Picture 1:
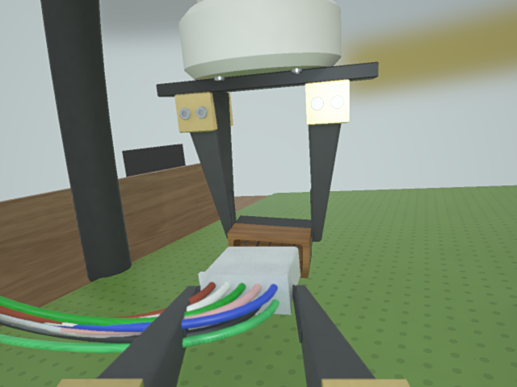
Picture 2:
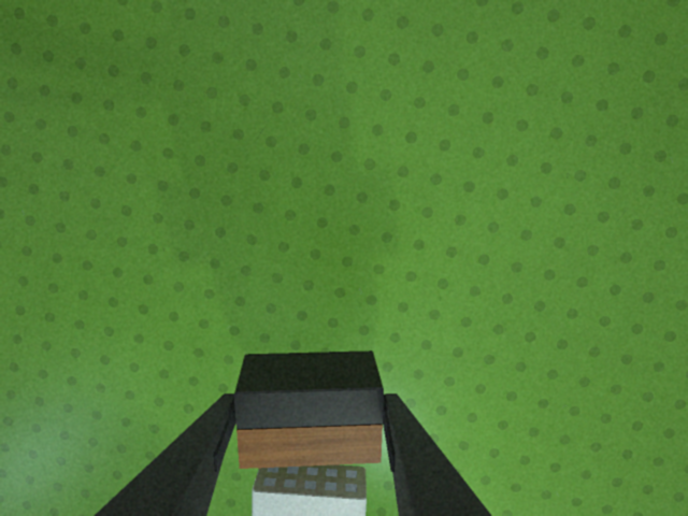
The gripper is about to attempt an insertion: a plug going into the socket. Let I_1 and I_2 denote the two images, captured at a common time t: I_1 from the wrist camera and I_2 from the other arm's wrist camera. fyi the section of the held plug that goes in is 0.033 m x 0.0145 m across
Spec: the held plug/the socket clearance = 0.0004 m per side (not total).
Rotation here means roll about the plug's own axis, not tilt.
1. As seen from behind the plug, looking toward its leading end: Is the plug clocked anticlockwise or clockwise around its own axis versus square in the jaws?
Anticlockwise
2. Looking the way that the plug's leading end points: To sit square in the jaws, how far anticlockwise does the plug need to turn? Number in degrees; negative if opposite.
-5
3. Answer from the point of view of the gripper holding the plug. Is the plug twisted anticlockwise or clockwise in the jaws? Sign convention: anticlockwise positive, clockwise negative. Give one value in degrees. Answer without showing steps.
5
